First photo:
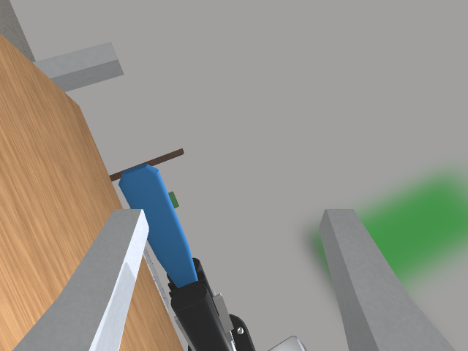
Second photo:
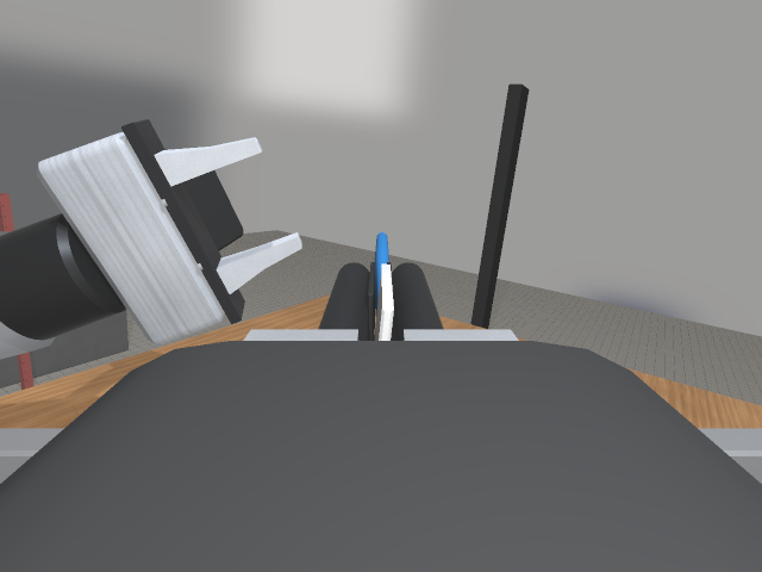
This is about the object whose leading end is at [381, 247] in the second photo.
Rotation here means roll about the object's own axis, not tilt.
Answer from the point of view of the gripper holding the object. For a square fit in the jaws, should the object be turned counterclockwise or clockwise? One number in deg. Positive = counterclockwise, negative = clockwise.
5.5
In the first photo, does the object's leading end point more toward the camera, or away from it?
toward
